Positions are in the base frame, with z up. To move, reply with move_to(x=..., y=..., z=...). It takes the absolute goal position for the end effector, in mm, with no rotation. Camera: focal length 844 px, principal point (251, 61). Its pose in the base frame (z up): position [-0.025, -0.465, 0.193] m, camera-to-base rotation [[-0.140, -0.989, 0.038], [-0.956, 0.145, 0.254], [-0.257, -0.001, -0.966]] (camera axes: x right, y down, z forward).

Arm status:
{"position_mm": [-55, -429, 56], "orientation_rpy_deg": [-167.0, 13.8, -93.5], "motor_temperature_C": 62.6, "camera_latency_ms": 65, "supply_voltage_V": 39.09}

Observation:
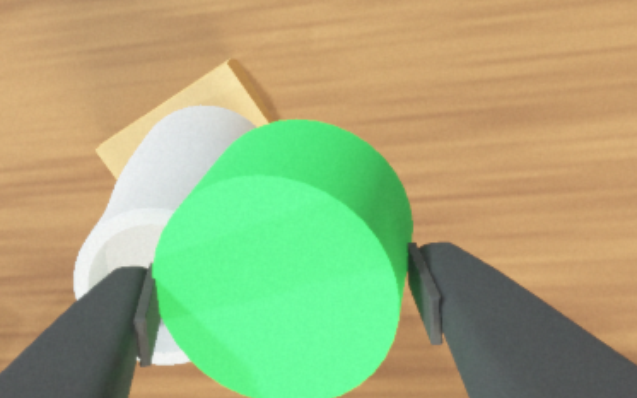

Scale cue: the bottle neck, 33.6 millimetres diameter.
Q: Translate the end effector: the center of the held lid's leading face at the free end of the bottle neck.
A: move_to(x=-66, y=-397, z=54)
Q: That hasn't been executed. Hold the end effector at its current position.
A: move_to(x=-55, y=-429, z=56)
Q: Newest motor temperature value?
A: 62.6 C
